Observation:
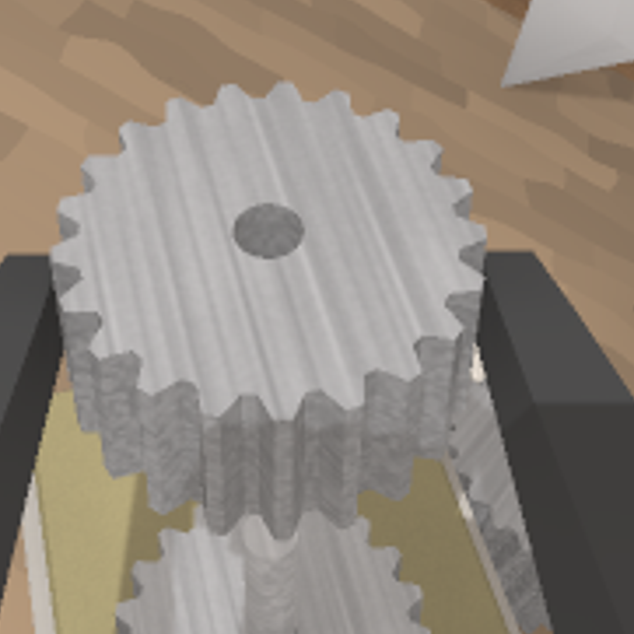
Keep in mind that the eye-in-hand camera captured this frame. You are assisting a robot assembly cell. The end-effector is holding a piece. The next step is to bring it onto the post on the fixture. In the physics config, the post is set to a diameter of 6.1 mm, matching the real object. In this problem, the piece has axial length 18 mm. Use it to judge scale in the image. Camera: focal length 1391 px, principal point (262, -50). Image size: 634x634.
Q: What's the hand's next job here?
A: It's lined up and straight, so push it straight on.
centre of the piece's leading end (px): (269, 351)
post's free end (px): (270, 533)
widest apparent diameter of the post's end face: 55 px
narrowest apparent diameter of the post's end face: 52 px
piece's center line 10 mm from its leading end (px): (268, 285)
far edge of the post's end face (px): (270, 507)
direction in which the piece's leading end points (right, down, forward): [0.01, 0.79, 0.61]
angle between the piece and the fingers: 66°
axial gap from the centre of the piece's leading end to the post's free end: 32 mm
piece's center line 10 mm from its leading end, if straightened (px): (268, 284)
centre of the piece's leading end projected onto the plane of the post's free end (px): (270, 532)
